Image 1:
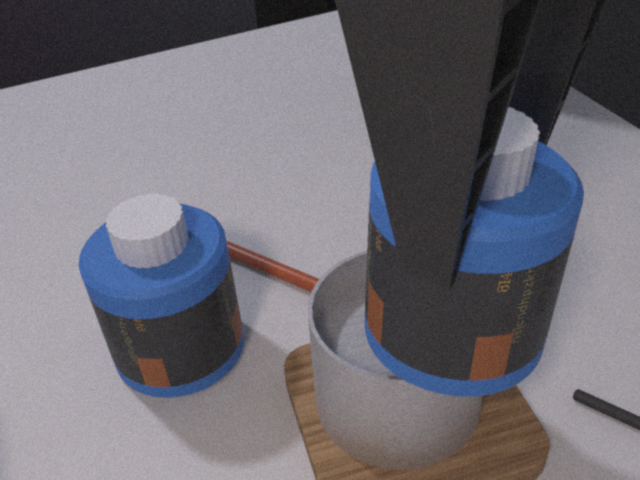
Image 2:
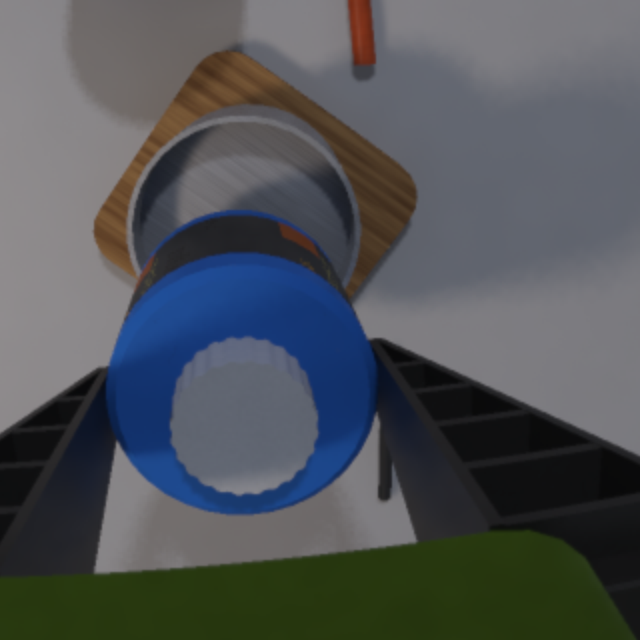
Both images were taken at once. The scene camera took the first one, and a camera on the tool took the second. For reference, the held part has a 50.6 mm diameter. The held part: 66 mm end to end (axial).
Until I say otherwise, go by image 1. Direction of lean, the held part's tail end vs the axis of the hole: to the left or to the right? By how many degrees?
2.4° right

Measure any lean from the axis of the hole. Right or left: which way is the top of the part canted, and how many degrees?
Right, 2.4 degrees

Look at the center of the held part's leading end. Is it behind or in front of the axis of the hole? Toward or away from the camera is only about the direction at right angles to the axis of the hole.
in front

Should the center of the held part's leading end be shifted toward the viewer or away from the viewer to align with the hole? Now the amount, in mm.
10 mm away

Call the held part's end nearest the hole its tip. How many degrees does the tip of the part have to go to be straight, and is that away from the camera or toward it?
2.8°, away from the camera
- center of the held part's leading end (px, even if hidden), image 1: [452, 332]
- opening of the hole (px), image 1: [399, 306]
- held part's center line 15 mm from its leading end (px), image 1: [457, 293]
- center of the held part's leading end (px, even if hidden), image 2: [238, 311]
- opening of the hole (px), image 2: [243, 233]
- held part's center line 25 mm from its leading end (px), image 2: [240, 346]
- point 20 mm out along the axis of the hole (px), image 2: [239, 252]
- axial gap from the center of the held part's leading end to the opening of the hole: 2 mm
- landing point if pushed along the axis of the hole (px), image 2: [238, 309]
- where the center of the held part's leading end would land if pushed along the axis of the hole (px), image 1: [451, 335]
